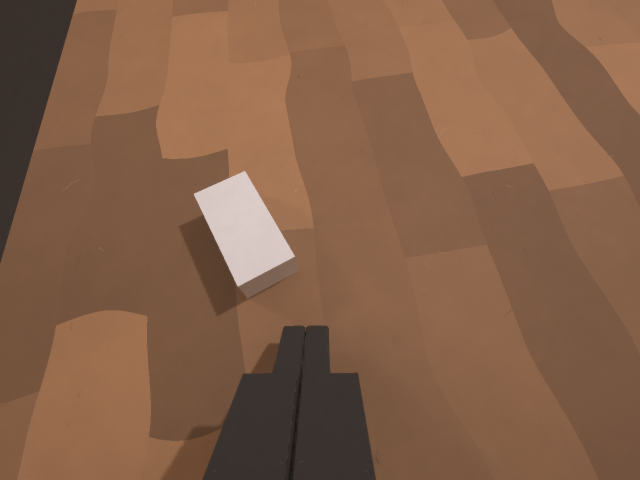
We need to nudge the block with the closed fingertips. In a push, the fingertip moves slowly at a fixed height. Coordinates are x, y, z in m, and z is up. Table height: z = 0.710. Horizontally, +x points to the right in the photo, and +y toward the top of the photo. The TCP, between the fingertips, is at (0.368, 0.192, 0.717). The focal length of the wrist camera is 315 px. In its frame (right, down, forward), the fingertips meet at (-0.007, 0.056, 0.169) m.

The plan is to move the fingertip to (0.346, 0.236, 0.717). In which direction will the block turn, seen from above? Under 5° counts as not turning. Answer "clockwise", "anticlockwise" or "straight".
straight
